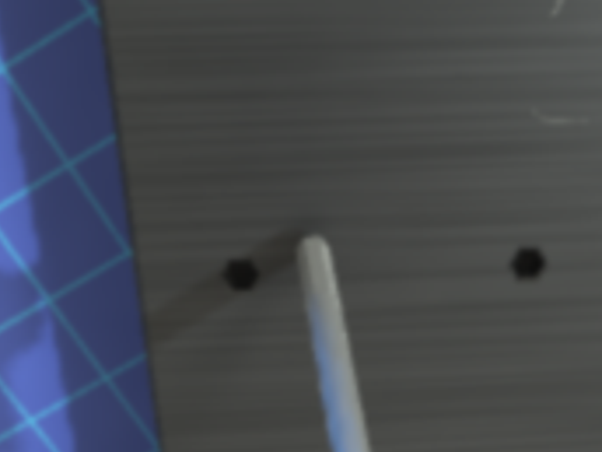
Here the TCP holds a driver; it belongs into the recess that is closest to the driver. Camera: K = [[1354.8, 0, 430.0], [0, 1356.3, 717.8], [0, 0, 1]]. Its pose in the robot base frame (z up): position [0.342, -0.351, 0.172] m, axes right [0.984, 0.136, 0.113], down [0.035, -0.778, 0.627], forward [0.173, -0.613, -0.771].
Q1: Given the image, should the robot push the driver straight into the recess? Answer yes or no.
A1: No. Tilt the driver's rear end 3° to the left and 16° toward the viewer, pivoting on its tip. Shift the driver 8.1 mm to the left and 3.9 mm away from the viewer. Then slide it straight in.
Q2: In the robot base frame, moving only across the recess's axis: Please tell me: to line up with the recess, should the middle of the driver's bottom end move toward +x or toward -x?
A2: -x
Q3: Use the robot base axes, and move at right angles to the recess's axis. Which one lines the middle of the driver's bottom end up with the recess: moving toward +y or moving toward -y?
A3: -y
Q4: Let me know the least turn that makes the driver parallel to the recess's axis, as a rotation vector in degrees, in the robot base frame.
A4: [-15, -5, 0]
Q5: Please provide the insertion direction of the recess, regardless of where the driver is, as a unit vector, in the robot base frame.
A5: [0.00, 0.00, -1.00]
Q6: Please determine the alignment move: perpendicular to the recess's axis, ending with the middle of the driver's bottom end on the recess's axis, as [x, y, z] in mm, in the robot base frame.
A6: [-7.5, -4.9, 0.0]
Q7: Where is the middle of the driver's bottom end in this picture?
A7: [312, 248]
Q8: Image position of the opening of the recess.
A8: [240, 277]
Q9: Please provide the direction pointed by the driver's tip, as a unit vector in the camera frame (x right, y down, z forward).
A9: [-0.17, -0.81, 0.57]
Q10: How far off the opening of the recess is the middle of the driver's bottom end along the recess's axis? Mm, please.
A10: 2.6 mm
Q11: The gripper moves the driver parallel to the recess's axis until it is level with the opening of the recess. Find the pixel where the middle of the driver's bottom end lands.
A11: [311, 239]
